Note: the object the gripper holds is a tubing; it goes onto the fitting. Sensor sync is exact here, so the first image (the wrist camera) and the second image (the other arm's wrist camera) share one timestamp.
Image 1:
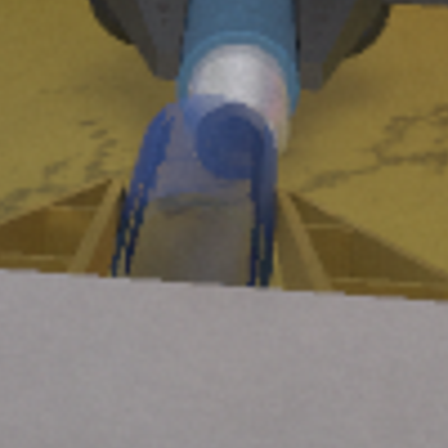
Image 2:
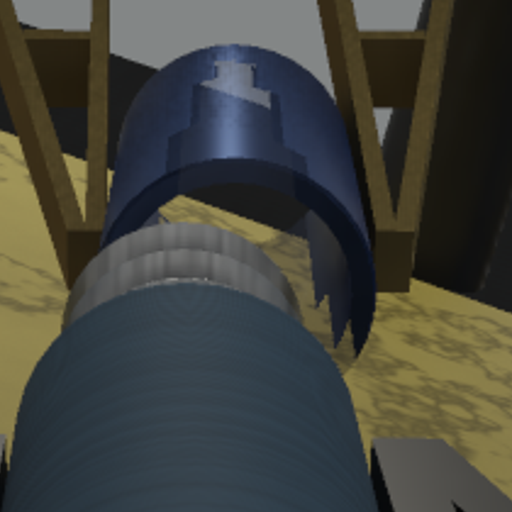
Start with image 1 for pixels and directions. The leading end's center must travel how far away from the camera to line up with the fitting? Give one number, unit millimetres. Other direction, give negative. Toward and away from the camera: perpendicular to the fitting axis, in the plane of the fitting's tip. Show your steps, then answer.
Image 1: leading end at [208, 157], fitting at [236, 142]
Image 2: leading end at [234, 293], fitting at [181, 310]
Let g be the gap along the axis, d the offset away from image 1's camera, and s the offset to the right in image 1
s ≈ -4.1 mm
In image 1 it looks 2.4 mm out along the axis: 0.41 g + 0.91 d + 0.02 s = 2.4
In image 2 it looks 1.1 mm out along the axis: 0.37 g - 0.93 d + 0.06 s = 1.1
Solving: g = 4.9 mm, d = 0.5 mm
So: -0.5

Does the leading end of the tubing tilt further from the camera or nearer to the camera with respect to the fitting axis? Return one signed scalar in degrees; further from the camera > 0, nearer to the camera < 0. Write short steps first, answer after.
Leading end at [208, 157]
30 mm back along its center line: [193, 249]
If it were straight, that would be at [201, 251]
The difference has a component of 1.0 px nearer to the camera
At about 6.65 px/mm, that's 1.0 / 6.65 = 0.2 mm
Its back end leans asin(0.2 / 30) = 0° that way
So: 0

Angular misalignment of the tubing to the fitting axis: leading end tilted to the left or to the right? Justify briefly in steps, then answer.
Leading end at [208, 157]
30 mm back along its center line: [193, 249]
If it were straight, that would be at [201, 251]
The difference has a component of 8.1 px to the left
At about 7.57 px/mm, that's 8.1 / 7.57 = 1.1 mm
Its back end leans asin(1.1 / 30) = 2° that way, so its leading end points to the right
So: Right
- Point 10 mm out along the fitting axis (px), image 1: [235, 169]
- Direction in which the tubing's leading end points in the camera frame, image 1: [0.09, -0.42, 0.90]
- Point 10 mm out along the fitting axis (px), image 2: [179, 262]
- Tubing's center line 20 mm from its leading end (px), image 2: [233, 207]
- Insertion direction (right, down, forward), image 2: [-0.02, 0.22, -0.98]
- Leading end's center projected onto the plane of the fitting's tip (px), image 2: [237, 319]
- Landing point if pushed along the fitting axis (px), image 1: [210, 143]

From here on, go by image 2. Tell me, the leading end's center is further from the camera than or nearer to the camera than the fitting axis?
Further

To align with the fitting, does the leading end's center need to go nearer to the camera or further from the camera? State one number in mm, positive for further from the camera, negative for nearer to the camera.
-0.9

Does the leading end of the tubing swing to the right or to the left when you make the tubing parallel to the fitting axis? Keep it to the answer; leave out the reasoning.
Right

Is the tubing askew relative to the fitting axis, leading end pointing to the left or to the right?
Left
